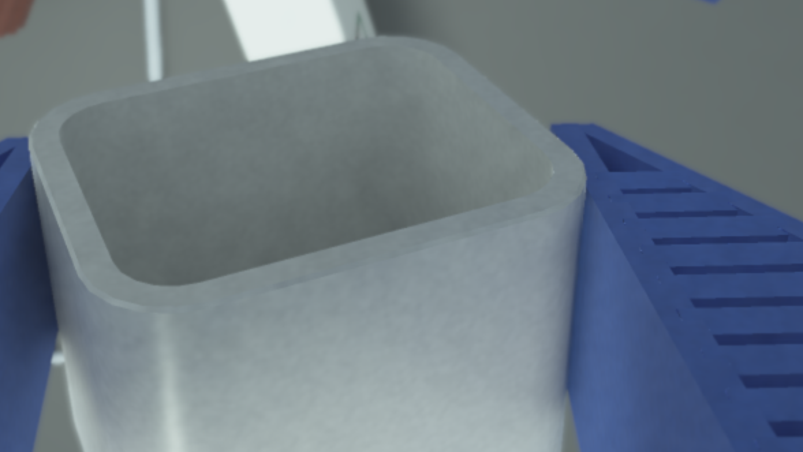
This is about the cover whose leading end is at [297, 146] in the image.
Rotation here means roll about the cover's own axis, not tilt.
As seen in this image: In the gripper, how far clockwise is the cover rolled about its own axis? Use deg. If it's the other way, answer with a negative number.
-22
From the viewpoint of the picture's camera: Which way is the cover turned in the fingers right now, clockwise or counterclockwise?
Counterclockwise
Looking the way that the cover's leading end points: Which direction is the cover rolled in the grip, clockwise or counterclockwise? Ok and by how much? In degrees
Clockwise, 22°
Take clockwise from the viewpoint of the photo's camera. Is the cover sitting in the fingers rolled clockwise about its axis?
No
